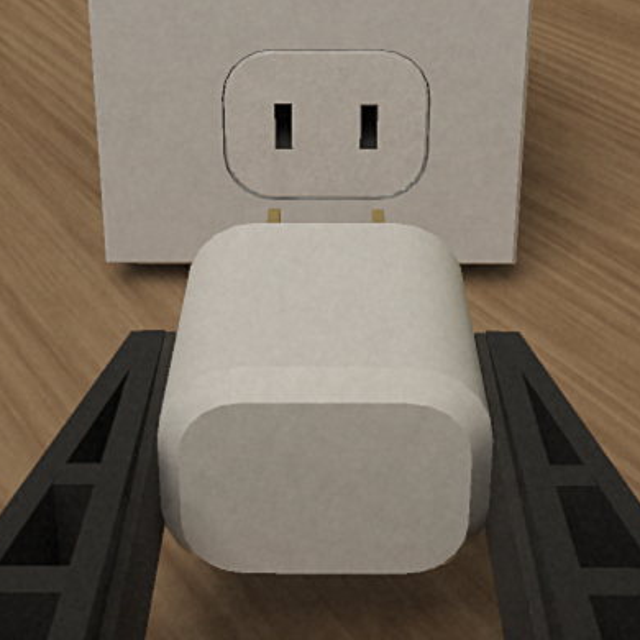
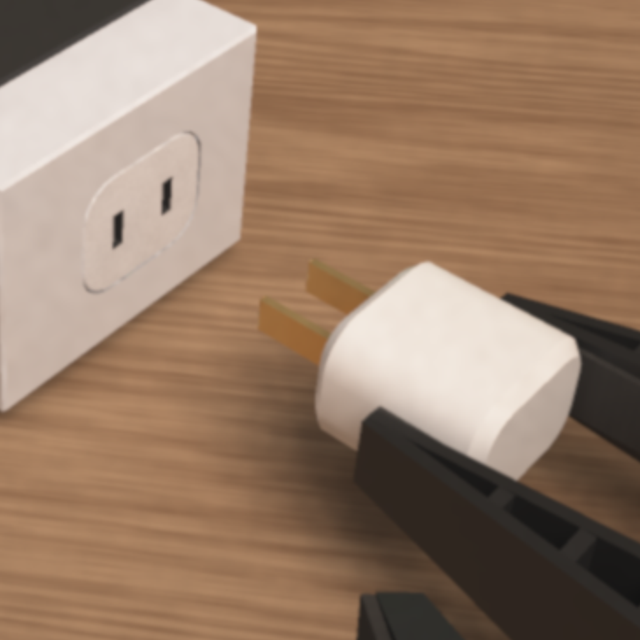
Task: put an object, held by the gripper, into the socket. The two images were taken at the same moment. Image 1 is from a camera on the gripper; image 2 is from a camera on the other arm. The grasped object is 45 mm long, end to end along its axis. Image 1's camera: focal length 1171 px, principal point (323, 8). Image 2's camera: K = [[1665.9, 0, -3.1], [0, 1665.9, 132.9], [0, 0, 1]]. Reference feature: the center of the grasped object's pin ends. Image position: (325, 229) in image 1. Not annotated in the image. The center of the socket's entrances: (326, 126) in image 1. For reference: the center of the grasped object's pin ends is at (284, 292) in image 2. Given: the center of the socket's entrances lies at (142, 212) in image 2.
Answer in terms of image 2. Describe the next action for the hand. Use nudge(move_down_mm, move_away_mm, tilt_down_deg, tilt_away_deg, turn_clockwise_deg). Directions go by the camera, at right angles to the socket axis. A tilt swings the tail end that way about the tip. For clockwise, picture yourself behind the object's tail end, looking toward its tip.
nudge(0.3, 0.3, 0, 0, 0)
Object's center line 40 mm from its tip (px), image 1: (325, 453)
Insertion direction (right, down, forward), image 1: [0.00, -0.34, 0.94]
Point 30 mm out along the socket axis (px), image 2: (281, 292)
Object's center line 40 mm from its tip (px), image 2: (501, 417)
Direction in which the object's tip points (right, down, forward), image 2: [-0.70, -0.41, 0.59]
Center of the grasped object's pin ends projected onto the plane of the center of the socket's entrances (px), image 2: (142, 211)
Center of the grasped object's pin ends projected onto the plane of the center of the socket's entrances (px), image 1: (326, 124)
